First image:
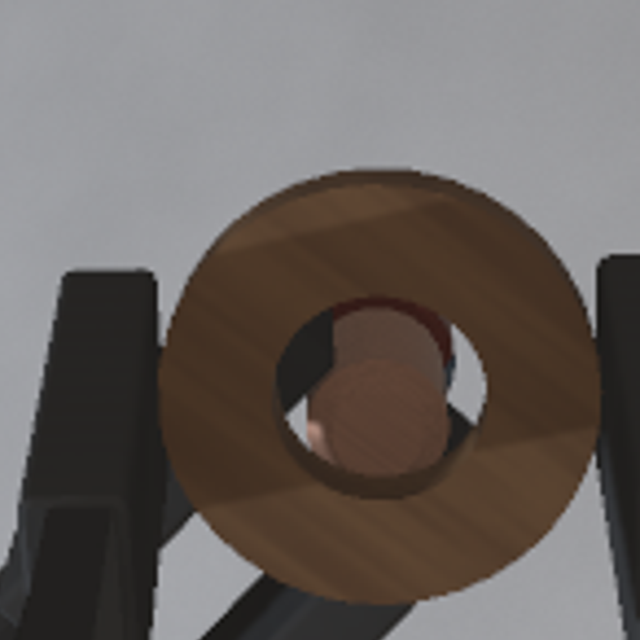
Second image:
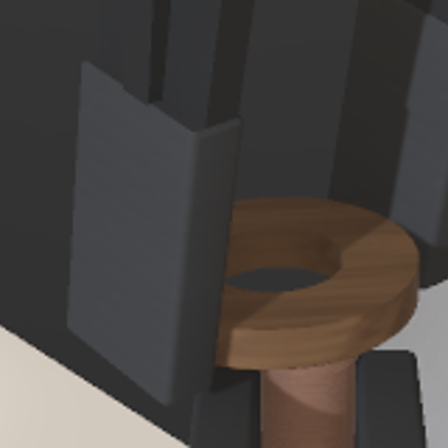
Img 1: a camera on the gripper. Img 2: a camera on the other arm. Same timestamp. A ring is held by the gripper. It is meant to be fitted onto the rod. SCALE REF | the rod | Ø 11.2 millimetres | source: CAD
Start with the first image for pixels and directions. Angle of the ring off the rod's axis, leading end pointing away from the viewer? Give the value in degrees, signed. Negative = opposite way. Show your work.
Leading end at (381, 377)
10 mm back along its center line: (377, 421)
If it were straight, that would be at (382, 420)
The difference has a component of 0.2 px away from the viewer
At about 12.96 px/mm, that's 0.2 / 12.96 = 0.0 mm
Its back end leans asin(0.0 / 10) = 0° that way
So: 0
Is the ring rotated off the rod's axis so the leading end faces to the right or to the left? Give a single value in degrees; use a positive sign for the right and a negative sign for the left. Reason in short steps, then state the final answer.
Leading end at (381, 377)
10 mm back along its center line: (377, 421)
If it were straight, that would be at (382, 420)
The difference has a component of 5.7 px to the left
At about 13.74 px/mm, that's 5.7 / 13.74 = 0.4 mm
Its back end leans asin(0.4 / 10) = 2° that way, so its leading end points to the right
So: 2
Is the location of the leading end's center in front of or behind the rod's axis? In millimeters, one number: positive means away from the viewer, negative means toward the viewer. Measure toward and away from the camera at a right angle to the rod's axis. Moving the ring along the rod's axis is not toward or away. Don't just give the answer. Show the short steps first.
The first image: leading end at (381, 377), rod at (378, 435)
The second image: leading end at (277, 298), rod at (308, 337)
Let g be the gap along the axis, d the offset away from the first image's camera, and s the offset to the right in the first image
s ≈ 0.4 mm
In the first image it looks -4.5 mm out along the axis: 0.34 g + 0.94 d = -4.5
In the second image it looks 4.5 mm out along the axis: 0.88 g - 0.34 d + 0.33 s = 4.5
Solving: g = 2.7 mm, d = -5.8 mm
So: -5.8
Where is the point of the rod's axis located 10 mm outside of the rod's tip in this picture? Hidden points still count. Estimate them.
(379, 481)
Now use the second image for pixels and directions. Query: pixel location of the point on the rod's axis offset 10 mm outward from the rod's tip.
(308, 259)
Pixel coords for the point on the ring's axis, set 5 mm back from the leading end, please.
(275, 260)
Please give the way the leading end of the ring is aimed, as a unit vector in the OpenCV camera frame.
[0.03, 0.85, 0.53]
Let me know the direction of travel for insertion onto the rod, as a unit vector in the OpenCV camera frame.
[0.00, 0.87, 0.50]
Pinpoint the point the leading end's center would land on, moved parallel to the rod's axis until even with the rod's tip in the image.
(277, 319)
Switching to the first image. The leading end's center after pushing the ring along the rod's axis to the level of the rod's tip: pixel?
(381, 365)
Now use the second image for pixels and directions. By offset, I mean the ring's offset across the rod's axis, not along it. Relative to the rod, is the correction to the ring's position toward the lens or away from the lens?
Toward the lens
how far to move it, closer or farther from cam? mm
closer, 4.4 mm
